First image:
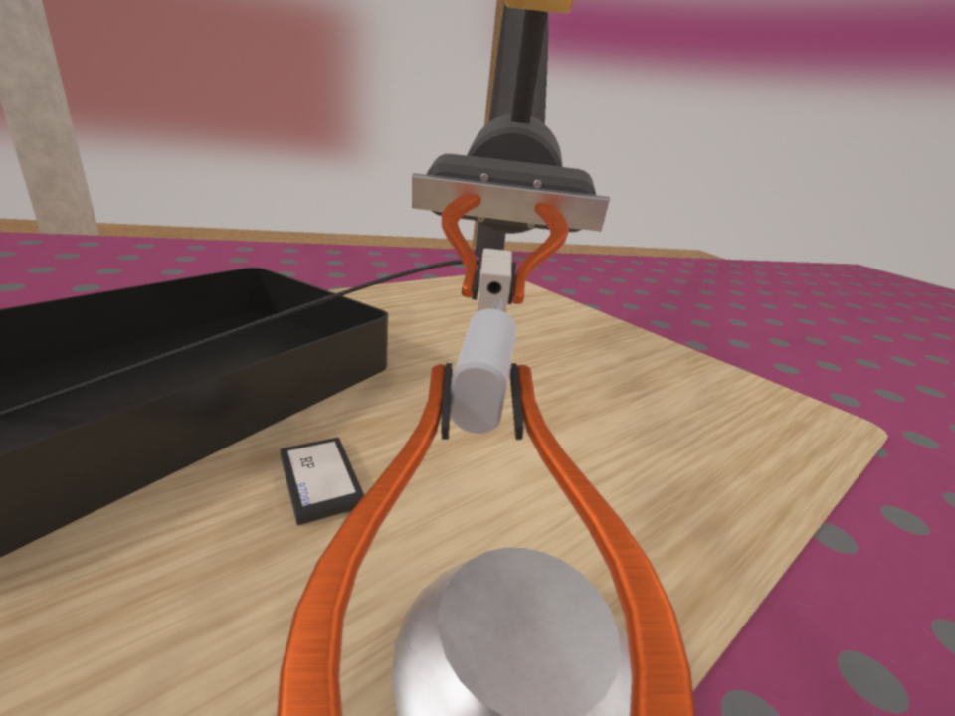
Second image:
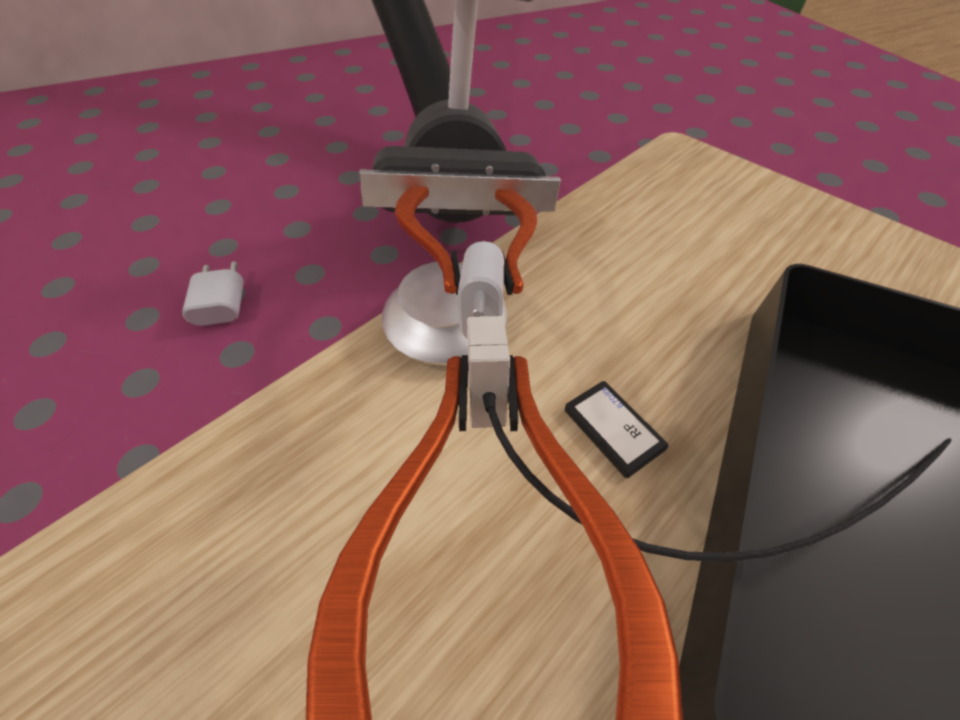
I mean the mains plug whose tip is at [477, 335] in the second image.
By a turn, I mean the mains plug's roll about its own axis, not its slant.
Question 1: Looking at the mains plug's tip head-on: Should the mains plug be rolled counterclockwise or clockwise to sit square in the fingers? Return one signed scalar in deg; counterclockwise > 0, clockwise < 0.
-5

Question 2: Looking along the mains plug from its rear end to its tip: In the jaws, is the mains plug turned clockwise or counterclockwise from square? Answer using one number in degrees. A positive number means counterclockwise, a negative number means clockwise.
-5

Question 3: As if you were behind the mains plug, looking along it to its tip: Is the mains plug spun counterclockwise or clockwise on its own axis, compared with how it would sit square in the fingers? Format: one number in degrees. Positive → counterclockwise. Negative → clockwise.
-5

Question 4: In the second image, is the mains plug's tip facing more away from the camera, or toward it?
toward

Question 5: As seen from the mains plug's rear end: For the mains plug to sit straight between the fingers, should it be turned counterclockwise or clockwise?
counterclockwise
